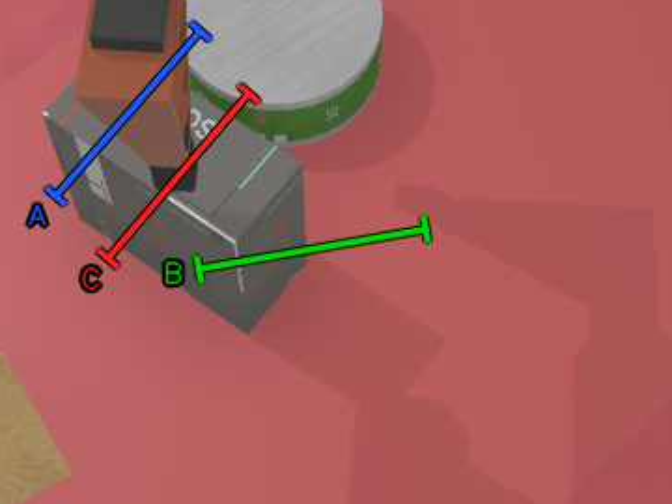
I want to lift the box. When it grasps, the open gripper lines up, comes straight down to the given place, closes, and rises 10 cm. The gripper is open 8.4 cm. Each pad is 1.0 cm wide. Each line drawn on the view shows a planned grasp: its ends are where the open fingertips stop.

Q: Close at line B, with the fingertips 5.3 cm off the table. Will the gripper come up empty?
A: Yes.
